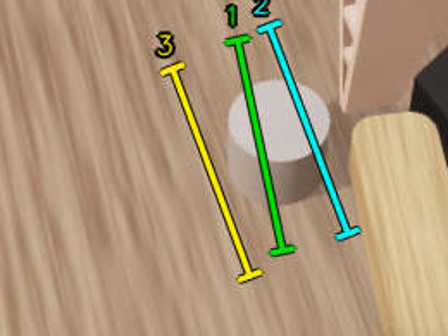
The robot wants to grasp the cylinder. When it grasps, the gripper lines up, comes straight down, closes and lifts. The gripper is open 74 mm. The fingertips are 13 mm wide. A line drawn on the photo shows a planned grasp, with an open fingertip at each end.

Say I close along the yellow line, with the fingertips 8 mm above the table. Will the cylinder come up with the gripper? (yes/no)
no
